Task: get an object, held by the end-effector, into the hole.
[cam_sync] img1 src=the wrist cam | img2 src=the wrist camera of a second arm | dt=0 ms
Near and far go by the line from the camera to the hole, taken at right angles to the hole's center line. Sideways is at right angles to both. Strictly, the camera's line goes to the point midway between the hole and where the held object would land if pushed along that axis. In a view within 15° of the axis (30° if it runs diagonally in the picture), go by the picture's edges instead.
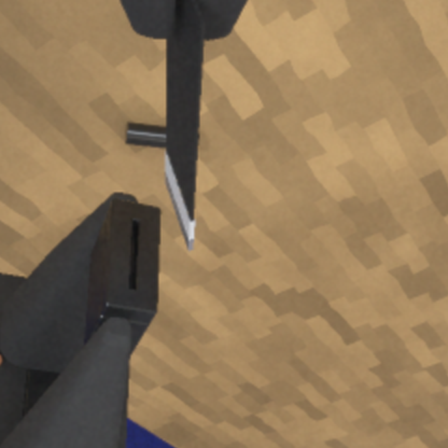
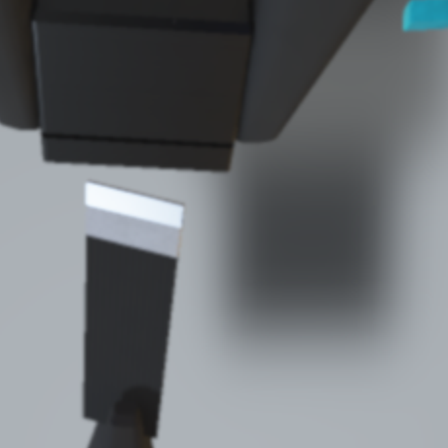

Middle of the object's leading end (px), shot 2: [135, 193]
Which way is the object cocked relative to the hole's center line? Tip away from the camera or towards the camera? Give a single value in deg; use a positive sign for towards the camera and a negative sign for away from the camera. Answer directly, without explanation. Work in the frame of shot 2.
-16
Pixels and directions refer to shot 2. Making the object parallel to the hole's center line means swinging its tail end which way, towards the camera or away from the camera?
Away
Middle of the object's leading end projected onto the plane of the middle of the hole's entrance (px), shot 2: [138, 116]
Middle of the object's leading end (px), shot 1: [178, 215]
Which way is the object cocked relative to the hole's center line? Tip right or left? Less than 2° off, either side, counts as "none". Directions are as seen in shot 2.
none
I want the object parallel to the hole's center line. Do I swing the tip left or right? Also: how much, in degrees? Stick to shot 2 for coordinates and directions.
Left, 1°
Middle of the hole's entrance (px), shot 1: [134, 253]
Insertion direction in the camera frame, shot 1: [-0.30, 0.41, 0.86]
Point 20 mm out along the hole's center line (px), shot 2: [133, 231]
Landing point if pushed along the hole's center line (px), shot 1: [156, 257]
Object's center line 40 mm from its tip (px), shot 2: [123, 371]
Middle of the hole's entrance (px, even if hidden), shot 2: [137, 140]
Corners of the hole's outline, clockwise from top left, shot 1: [133, 219], [139, 220], [136, 288], [130, 287]
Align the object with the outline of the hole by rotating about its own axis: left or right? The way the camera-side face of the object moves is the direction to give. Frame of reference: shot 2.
Right
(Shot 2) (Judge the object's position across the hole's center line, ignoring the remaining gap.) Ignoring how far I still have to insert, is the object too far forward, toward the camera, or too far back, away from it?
It's too far back.
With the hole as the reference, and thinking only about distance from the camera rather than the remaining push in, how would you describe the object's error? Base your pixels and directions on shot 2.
Further from the camera than the target
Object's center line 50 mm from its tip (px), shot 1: [184, 15]
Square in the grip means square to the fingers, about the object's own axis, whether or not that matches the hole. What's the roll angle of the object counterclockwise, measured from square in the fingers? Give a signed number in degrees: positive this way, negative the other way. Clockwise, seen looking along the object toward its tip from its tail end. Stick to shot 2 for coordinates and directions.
17
